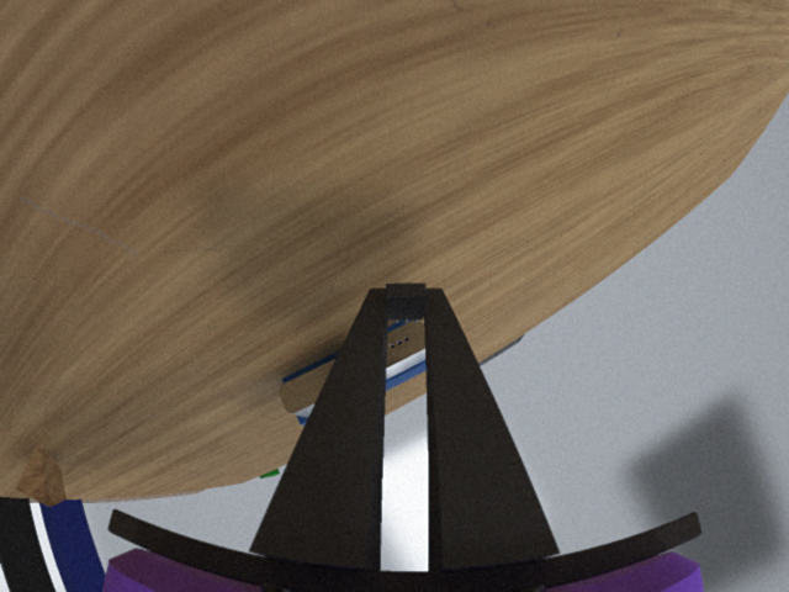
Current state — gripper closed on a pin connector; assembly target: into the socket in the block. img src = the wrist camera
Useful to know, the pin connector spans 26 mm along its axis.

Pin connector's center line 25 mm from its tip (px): (406, 291)

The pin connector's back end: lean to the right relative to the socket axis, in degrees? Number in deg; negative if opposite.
1
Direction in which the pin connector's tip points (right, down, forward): [0.03, 0.40, 0.92]
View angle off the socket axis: 18 deg
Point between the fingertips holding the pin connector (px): (406, 293)
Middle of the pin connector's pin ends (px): (406, 321)

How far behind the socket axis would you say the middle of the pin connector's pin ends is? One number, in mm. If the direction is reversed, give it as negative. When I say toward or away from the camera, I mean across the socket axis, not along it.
-2.2

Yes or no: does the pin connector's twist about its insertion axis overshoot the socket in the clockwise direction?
Yes

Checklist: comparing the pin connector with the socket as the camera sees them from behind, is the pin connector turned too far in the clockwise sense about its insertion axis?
Yes
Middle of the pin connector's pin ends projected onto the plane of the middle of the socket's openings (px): (406, 346)
